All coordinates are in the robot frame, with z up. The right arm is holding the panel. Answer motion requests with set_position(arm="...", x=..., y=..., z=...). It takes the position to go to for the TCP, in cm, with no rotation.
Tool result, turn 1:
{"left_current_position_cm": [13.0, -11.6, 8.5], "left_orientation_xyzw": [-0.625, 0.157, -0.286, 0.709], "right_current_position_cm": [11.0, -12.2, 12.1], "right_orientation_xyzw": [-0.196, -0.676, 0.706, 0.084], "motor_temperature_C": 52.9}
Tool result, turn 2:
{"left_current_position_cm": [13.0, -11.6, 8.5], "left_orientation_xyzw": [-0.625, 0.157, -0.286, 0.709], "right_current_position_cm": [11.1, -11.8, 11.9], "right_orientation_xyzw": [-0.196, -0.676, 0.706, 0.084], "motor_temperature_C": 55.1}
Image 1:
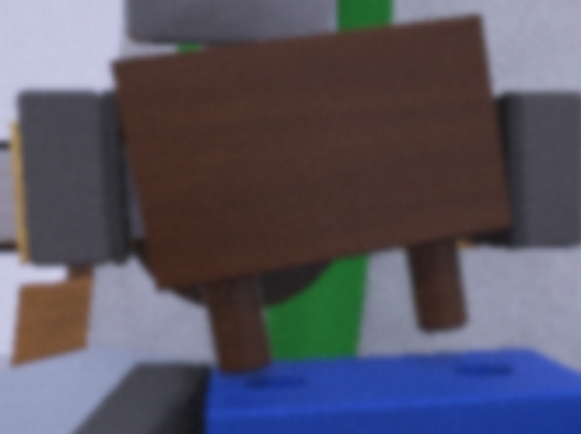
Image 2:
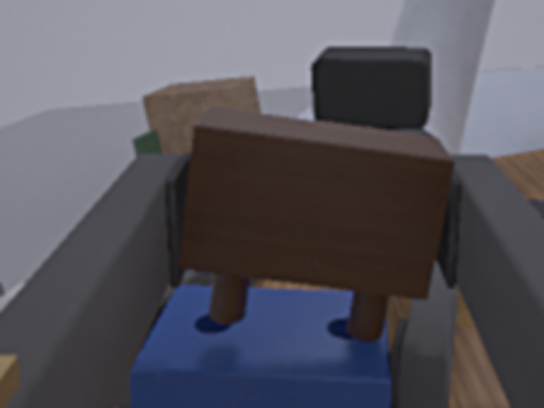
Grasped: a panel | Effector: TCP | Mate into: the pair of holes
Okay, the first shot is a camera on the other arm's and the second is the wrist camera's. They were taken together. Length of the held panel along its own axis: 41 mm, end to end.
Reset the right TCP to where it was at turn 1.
set_position(arm="right", x=11.0, y=-12.2, z=12.1)

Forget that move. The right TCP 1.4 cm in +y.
set_position(arm="right", x=11.1, y=-10.4, z=11.9)

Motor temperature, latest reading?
55.1 C
